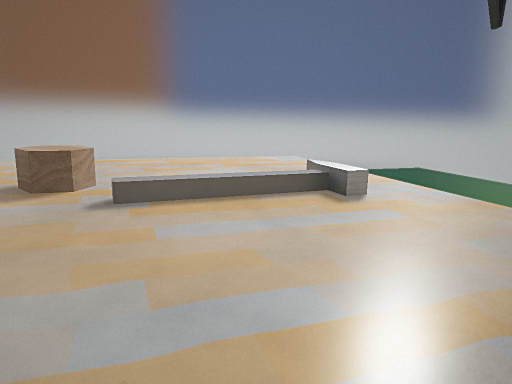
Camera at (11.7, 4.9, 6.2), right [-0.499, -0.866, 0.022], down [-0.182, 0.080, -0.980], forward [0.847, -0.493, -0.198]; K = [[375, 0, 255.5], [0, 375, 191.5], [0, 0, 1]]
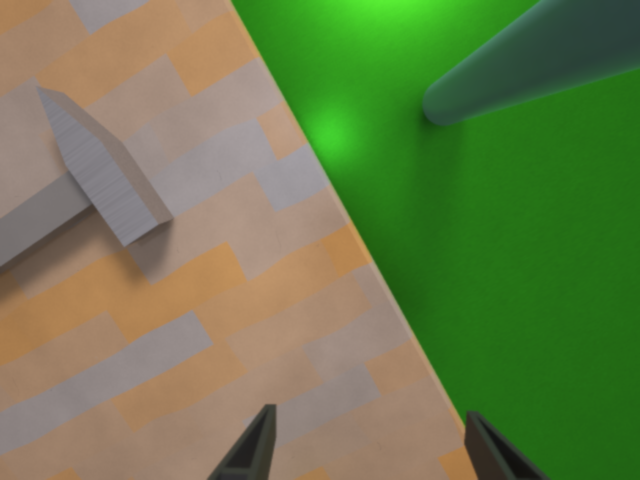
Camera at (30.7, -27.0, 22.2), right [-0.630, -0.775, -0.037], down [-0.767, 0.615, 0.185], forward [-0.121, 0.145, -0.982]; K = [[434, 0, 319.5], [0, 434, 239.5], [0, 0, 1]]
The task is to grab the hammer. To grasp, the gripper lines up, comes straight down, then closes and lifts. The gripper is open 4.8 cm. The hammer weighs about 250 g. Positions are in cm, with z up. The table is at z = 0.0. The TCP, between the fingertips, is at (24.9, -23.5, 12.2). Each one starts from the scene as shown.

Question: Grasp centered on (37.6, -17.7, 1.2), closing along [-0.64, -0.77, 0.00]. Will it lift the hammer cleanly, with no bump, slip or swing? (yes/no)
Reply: yes

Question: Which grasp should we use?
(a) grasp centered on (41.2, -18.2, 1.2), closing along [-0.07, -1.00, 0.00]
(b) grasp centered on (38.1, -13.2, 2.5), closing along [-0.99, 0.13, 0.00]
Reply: (a)

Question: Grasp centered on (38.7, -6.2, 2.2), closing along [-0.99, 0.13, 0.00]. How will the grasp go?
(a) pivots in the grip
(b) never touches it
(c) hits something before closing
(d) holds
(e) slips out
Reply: b

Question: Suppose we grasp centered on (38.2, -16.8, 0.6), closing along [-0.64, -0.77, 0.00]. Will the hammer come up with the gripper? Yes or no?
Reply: No

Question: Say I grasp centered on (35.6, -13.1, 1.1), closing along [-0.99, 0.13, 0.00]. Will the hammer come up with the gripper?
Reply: No.

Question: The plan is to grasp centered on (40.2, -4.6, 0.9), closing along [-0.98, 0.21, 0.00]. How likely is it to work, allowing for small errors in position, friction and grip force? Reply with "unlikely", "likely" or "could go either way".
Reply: could go either way

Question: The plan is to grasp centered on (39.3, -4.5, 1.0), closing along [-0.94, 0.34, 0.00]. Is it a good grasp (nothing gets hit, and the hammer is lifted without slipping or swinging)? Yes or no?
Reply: No
